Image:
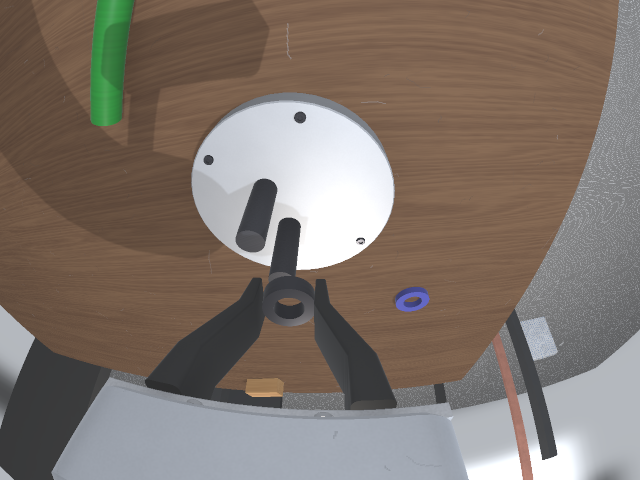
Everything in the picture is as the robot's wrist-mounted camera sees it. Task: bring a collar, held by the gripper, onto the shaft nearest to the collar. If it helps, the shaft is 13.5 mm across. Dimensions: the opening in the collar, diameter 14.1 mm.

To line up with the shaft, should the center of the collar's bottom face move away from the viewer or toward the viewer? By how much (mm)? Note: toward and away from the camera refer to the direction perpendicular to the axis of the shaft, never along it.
1.2 mm away
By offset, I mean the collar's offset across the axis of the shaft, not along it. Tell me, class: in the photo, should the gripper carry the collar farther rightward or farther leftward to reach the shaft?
It should carry it farther leftward.
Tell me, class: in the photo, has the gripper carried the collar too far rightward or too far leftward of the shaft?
It has carried it too far rightward.
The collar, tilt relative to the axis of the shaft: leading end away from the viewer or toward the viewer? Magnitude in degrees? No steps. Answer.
11° away
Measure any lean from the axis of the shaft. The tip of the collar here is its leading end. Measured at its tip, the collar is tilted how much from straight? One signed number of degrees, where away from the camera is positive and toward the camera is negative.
+11°
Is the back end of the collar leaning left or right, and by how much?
Right, 3°
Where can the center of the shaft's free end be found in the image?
(281, 280)
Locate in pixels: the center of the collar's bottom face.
(289, 295)
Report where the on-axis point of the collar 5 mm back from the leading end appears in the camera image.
(289, 302)
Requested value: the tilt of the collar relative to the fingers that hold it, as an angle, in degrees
10
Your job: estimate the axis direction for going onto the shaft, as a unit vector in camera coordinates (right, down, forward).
[0.03, -0.67, 0.74]
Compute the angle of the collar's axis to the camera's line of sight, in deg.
44
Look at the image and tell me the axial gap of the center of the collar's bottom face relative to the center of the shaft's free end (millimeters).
9.0
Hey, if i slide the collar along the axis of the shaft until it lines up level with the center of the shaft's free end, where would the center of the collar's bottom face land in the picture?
(291, 280)
